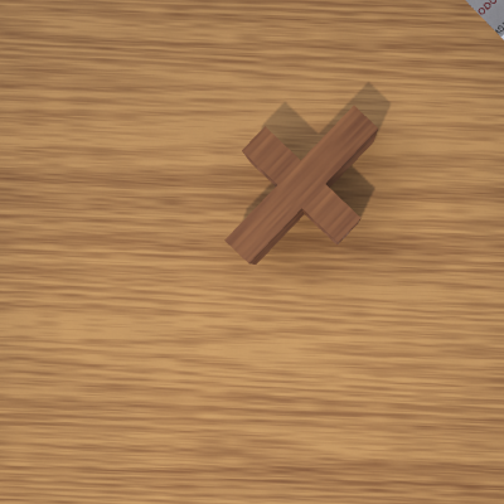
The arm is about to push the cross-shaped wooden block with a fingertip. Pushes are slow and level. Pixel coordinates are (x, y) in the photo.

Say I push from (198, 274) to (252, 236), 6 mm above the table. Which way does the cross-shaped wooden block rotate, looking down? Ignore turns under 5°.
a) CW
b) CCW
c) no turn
c
